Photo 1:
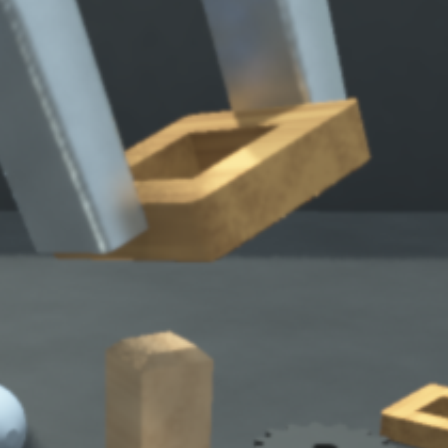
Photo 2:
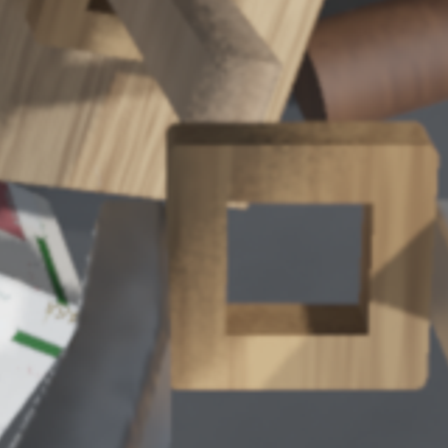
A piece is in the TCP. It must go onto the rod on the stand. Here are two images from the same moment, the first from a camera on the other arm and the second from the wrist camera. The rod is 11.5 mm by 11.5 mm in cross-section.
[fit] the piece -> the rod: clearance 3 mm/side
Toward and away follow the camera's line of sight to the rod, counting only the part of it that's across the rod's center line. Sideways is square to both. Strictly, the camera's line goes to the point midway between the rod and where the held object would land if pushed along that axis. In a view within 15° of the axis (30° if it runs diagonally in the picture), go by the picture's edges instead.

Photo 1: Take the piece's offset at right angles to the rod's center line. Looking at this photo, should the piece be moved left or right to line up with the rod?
It should be moved left.

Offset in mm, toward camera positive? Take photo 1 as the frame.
5.5 mm

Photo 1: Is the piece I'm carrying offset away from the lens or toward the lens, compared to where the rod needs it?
It's offset toward the lens.

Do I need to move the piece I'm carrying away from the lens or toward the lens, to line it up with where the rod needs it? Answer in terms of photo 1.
I need to move it away from the lens.

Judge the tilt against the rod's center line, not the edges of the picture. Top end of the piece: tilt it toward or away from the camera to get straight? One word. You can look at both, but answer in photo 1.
away

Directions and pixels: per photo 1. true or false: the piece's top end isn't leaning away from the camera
true

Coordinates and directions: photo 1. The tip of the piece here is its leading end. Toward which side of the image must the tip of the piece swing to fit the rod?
Left

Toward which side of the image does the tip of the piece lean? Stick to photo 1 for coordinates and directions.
Right

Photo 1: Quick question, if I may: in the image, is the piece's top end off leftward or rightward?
It is off 17° leftward.
